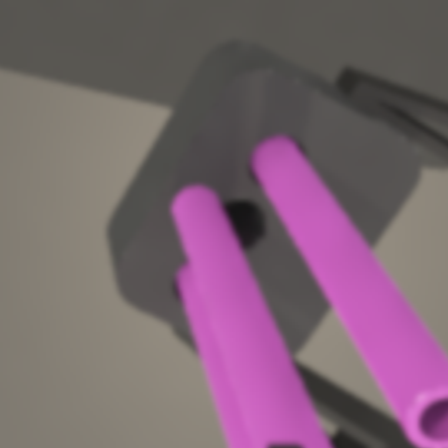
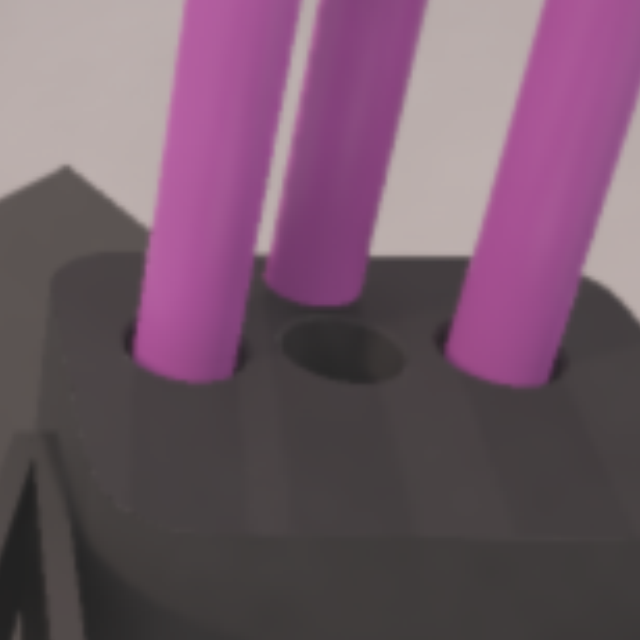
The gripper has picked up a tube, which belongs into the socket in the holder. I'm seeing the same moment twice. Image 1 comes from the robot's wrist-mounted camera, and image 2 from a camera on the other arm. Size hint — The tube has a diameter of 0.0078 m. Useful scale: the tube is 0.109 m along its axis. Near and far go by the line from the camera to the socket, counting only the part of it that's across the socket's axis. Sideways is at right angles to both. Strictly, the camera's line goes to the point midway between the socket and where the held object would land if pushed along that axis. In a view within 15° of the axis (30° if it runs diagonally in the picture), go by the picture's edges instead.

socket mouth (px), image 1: (239, 225)
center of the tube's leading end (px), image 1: (195, 207)
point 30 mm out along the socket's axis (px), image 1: (271, 293)
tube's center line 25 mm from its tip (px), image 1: (217, 261)
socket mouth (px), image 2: (343, 347)
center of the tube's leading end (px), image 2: (312, 281)
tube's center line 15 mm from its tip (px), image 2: (347, 116)
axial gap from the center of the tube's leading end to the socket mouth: 1 mm
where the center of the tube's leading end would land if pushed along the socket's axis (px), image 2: (310, 291)
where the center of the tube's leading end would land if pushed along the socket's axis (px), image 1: (195, 206)

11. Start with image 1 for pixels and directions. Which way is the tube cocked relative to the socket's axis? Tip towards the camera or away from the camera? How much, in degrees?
0.0 degrees

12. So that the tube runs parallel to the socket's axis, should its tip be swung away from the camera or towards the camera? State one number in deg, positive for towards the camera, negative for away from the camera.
0.0

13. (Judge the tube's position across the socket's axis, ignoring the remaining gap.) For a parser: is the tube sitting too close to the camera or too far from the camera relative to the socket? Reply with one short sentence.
It is too close to the camera.

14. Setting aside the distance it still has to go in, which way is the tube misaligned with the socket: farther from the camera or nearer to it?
Nearer
